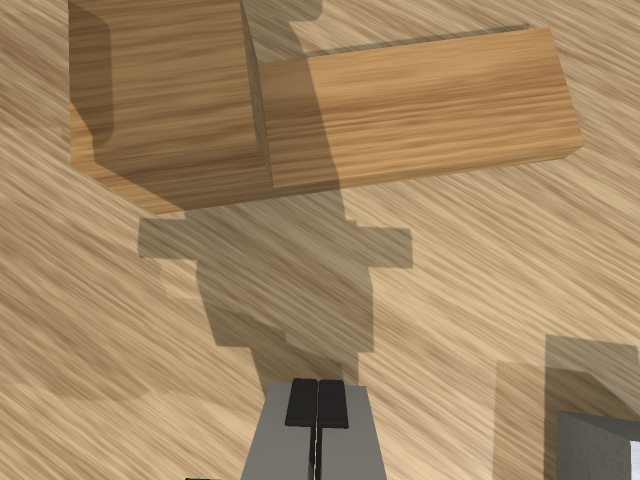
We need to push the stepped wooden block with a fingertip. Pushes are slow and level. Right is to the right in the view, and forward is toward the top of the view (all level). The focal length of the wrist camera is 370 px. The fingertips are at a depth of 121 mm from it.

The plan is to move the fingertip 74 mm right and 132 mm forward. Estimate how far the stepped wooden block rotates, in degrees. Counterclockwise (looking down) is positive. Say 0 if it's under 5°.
29
